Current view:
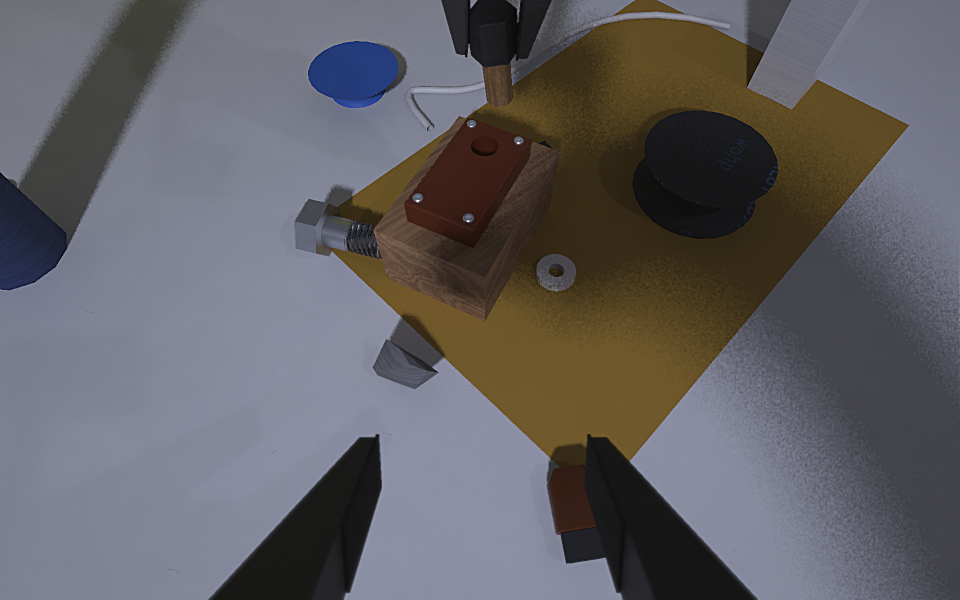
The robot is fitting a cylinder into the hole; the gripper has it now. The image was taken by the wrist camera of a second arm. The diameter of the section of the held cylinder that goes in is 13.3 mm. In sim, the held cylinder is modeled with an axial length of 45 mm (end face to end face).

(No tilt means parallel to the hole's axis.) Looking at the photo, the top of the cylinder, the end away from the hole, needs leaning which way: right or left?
right

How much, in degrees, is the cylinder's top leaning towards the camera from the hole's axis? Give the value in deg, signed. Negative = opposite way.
0

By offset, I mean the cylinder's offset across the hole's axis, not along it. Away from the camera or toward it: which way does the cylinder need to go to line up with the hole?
away

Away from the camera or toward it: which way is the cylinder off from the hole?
toward
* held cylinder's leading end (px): (499, 97)
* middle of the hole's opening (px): (484, 146)
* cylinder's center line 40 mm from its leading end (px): (491, 22)
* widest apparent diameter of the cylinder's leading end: 27 px
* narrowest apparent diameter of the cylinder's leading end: 18 px
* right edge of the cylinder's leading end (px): (513, 96)
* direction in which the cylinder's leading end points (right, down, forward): [0.11, 0.50, 0.86]
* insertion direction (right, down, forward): [0.00, 0.50, 0.86]

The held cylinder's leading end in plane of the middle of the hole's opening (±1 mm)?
no
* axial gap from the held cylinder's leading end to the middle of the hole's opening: 34.7 mm
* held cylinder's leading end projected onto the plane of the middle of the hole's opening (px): (498, 149)
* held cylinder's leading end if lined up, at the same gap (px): (484, 94)
